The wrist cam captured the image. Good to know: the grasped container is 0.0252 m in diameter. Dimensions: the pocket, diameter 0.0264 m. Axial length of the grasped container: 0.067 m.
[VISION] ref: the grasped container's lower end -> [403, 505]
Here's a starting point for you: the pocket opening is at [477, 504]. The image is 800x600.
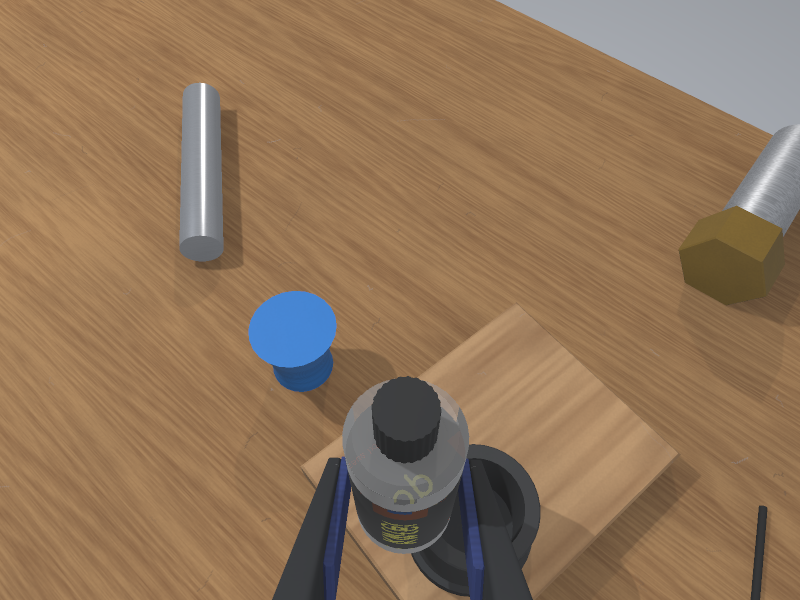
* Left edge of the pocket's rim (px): [429, 504]
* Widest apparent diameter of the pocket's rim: 100 px
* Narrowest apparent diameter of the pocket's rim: 93 px
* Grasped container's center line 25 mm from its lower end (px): [404, 477]
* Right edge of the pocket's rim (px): [524, 504]
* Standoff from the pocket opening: 0.005 m
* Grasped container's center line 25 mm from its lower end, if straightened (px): [404, 478]
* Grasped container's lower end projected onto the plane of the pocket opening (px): [403, 510]
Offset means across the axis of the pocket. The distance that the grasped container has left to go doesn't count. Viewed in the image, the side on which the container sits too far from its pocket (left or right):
Left
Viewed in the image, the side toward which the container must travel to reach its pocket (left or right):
Right
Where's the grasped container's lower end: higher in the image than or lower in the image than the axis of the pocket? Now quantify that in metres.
0.002 m lower
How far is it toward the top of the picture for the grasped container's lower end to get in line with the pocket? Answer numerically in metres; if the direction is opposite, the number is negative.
0.002
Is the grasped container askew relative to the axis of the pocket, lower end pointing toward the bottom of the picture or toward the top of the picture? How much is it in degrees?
0°
